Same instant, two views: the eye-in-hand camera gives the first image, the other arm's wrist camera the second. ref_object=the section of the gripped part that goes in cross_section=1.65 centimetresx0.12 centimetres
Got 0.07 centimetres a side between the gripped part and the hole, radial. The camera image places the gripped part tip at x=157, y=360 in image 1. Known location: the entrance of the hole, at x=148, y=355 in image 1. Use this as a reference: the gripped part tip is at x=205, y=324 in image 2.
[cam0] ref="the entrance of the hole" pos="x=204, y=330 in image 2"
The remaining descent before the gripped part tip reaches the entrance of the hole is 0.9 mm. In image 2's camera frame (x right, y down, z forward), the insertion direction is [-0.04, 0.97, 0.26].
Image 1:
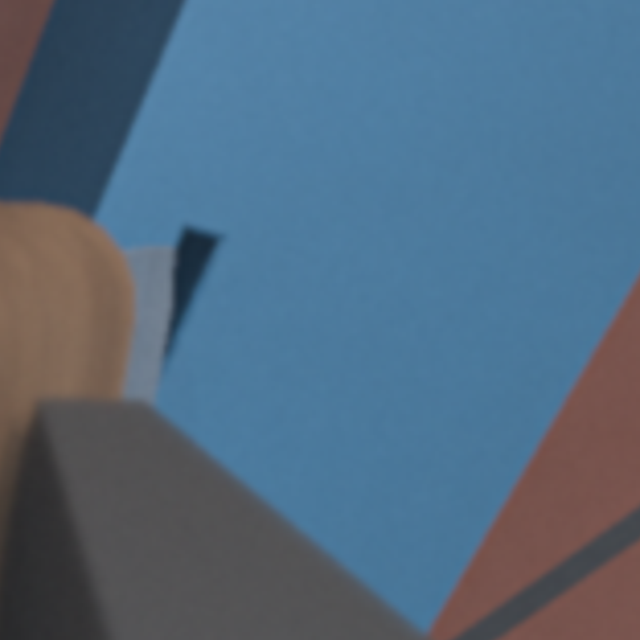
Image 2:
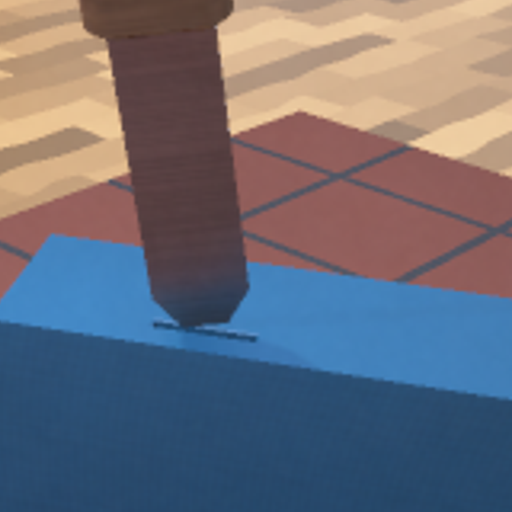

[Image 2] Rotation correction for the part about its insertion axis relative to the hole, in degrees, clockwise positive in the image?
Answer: +14.6
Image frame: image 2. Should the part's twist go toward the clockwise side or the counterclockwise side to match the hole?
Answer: clockwise
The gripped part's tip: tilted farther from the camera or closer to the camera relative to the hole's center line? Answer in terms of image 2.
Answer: farther
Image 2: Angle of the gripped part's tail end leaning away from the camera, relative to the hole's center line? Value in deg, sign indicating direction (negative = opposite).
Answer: -21.8
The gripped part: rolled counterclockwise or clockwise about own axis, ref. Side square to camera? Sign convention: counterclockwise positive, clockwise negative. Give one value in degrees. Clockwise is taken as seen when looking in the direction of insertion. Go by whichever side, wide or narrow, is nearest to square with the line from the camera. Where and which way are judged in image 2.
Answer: -3.2
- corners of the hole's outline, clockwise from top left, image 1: x=186, y=230, x=220, y=239, x=114, y=471, x=81, y=462
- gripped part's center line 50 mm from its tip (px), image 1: x=35, y=432
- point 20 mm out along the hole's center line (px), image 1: x=217, y=435
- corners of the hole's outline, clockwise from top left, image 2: x=155, y=319, x=257, y=334, x=254, y=341, x=151, y=325
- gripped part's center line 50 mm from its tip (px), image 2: x=171, y=102
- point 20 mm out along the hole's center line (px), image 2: x=210, y=221
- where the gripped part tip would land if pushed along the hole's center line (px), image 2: x=205, y=328
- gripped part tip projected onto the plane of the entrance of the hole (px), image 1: x=155, y=357
